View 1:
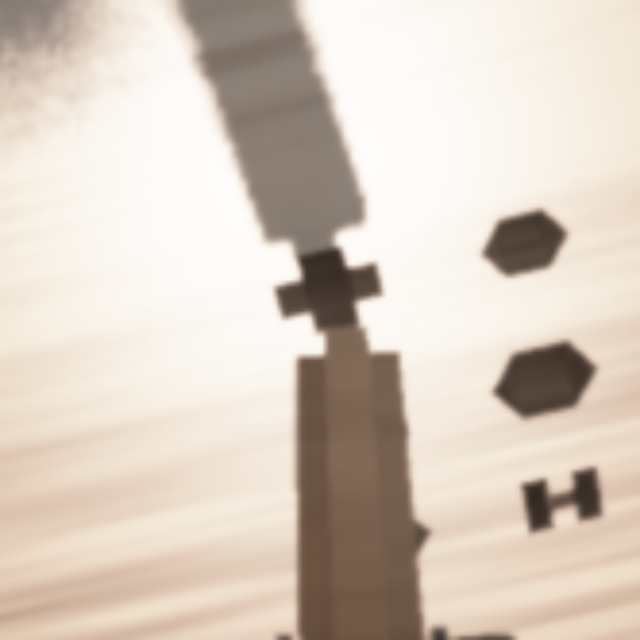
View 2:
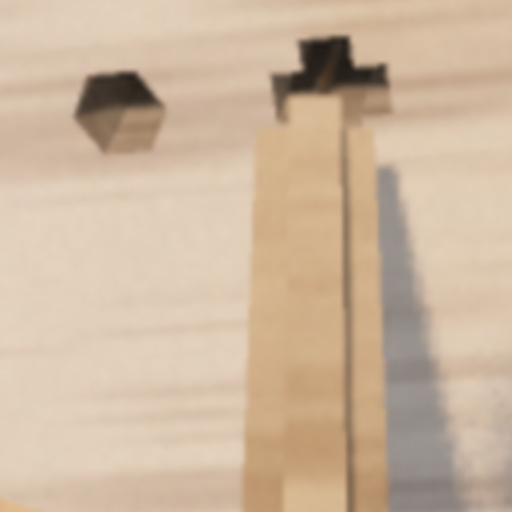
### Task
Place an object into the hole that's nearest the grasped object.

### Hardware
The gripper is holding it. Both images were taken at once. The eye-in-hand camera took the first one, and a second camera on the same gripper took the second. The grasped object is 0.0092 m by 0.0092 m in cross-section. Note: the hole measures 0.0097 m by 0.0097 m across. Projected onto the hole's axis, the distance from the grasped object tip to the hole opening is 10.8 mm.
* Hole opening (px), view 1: (328, 291)
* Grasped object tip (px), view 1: (348, 371)
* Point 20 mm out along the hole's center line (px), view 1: (363, 446)
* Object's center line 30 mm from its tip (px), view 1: (359, 591)
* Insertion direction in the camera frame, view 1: [-0.14, -0.73, 0.66]
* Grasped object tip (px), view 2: (315, 148)
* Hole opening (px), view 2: (331, 94)
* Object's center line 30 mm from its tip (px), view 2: (315, 402)
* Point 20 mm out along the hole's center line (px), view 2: (301, 199)
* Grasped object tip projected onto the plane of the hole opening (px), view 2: (330, 94)
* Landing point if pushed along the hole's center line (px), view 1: (330, 290)
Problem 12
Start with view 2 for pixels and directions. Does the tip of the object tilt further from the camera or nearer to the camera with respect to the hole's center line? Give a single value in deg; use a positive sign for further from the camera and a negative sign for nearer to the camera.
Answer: -8
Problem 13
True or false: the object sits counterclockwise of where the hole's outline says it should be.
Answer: False.
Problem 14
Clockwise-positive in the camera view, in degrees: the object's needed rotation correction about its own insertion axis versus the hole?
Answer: -9°
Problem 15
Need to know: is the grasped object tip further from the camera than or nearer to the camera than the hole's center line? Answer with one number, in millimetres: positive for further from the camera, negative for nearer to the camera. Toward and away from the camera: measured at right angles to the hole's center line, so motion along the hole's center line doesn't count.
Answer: 0.0
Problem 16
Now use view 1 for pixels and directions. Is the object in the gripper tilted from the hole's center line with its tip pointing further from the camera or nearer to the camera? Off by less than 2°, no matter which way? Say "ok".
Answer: Further
